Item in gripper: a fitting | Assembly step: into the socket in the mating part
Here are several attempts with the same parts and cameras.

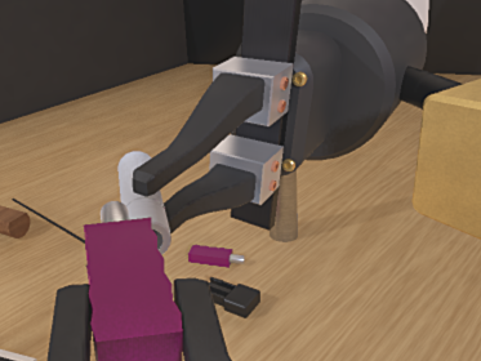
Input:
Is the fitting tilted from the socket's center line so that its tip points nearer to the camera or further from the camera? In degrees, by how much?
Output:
1 deg nearer
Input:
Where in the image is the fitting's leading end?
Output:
[114, 212]
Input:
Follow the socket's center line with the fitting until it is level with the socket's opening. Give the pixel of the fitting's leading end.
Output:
[113, 211]

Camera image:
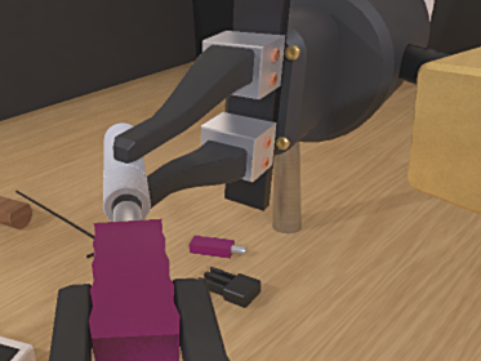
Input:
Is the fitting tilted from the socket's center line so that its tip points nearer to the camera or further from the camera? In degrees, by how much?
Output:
0 deg
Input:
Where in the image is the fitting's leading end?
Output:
[127, 212]
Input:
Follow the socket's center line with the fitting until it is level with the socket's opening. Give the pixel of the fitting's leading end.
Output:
[126, 207]
